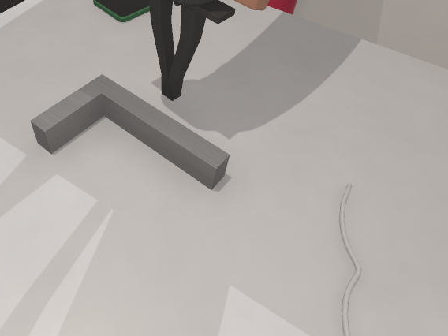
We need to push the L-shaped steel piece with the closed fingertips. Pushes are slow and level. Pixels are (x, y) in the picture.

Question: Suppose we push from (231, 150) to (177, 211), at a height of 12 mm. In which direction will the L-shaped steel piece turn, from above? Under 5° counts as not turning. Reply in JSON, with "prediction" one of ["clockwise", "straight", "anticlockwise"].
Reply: {"prediction": "clockwise"}
